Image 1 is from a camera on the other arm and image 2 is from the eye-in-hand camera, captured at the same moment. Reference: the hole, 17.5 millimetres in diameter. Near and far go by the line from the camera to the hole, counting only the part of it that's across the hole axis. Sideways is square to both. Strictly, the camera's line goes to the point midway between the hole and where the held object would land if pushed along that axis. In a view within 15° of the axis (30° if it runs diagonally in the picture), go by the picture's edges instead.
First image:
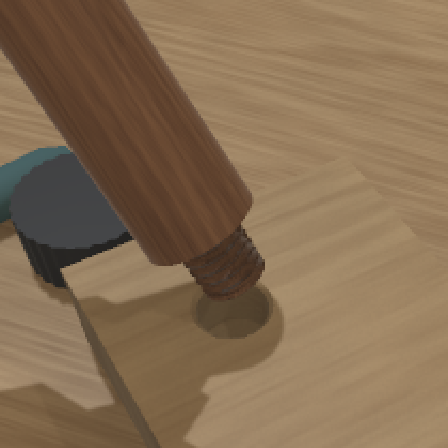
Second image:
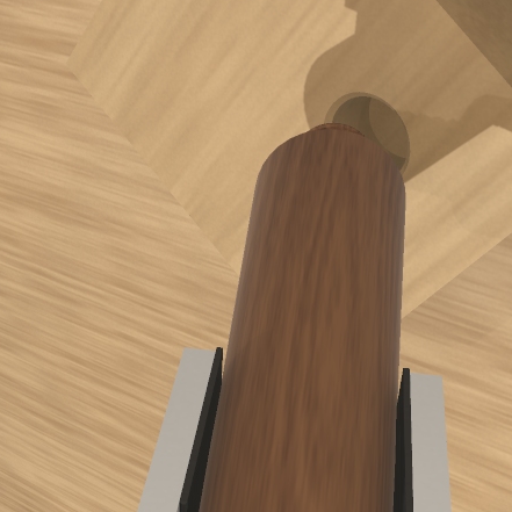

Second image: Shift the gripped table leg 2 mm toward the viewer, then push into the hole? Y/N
No. Swing the gripped table leg's tail end 21° toward the top of the picture and 23° away from the viewer, pivoting on its leading end. Then make that move, and guide it straight in.
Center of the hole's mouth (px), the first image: (232,305)
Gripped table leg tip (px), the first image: (236,279)
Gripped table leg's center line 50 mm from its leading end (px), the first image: (104,85)
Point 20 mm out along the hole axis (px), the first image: (224,247)
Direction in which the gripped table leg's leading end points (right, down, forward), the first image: [0.42, 0.66, 0.62]
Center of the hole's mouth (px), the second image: (365,141)
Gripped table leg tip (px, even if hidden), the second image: (333,159)
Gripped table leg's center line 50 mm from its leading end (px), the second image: (318,306)
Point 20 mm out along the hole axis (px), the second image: (308,175)
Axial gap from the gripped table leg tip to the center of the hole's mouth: 9 mm
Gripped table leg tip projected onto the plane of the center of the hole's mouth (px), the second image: (358,144)
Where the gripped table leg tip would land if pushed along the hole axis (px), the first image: (239,304)
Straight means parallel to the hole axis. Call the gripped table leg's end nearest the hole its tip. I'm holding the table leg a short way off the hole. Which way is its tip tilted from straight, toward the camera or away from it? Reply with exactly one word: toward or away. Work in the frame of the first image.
toward
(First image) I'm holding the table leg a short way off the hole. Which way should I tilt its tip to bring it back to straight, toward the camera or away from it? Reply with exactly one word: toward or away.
away
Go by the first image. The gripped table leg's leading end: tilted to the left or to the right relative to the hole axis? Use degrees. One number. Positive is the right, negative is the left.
+24
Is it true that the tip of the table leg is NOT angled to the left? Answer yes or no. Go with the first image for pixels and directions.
yes
